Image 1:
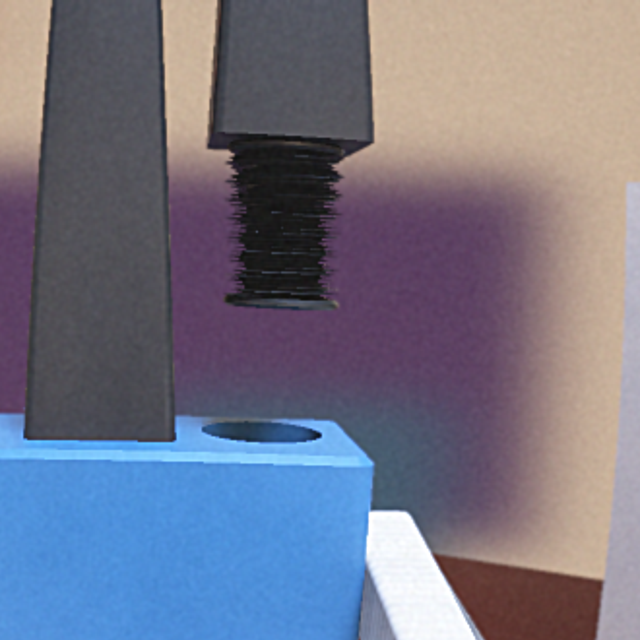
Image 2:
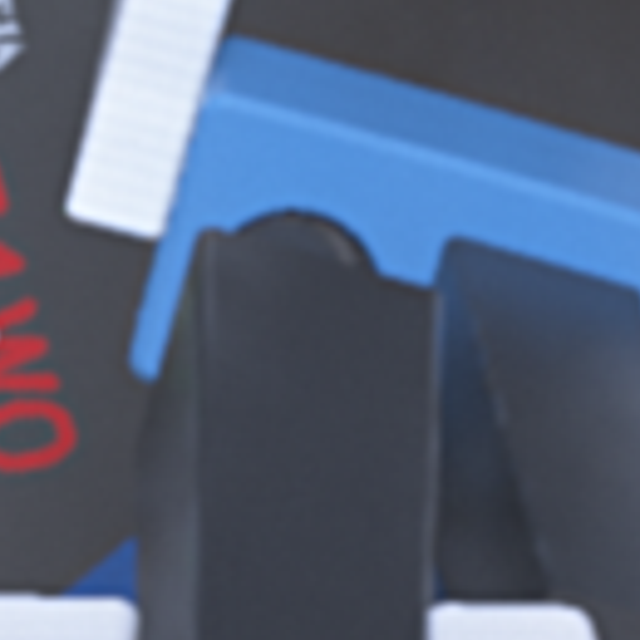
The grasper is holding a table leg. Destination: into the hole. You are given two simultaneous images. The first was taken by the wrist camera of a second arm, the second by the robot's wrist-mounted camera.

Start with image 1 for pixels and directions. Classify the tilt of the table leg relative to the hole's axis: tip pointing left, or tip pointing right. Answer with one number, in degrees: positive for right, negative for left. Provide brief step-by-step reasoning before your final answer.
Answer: Tip at (280, 306)
30 mm back along its center line: (286, 85)
If it were straight, that would be at (286, 85)
The difference has a component of 0.5 px right
At about 7.62 px/mm, that's 0.5 / 7.62 = 0.1 mm
Its tail end leans asin(0.1 / 30) = 0° that way
Answer: 0
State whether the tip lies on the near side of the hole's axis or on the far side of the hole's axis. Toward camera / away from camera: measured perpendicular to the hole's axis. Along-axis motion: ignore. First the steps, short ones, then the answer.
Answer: Image 1: tip at (280, 306), hole at (261, 431)
Image 2: tip at (290, 299), hole at (292, 294)
Let g be the gap along the axis, d the offset away from image 1's camera, and s the offset to the right in image 1
s ≈ 1.9 mm
In image 1 it looks 16.9 mm out along the axis: 0.98 g + 0.17 d = 16.9
In image 2 it looks 0.4 mm out along the axis: 0.27 g + 0.9 d - 0.36 s = 0.4
Solving: g = 18.0 mm, d = -4.2 mm
Answer: Near side
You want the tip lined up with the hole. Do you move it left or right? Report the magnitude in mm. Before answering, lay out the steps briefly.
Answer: Tip at (280, 306), hole at (261, 431)
Gap along the axis ≈ 17.9 mm
Pushed straight in, it lands at (275, 437)
Its miss has a component of 13.4 px right
Scale that way ≈ 7.21 px/mm
Offset = 13.4 / 7.21 = 1.9 mm
Answer: Left, 1.9 mm
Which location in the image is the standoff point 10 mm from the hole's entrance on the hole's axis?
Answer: (264, 361)
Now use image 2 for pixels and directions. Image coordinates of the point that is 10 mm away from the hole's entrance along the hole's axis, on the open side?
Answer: (292, 324)
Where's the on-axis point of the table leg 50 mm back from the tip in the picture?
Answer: (285, 497)
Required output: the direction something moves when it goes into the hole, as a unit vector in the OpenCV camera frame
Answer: [-0.01, -0.47, 0.88]
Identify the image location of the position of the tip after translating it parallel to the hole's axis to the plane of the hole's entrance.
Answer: (291, 248)
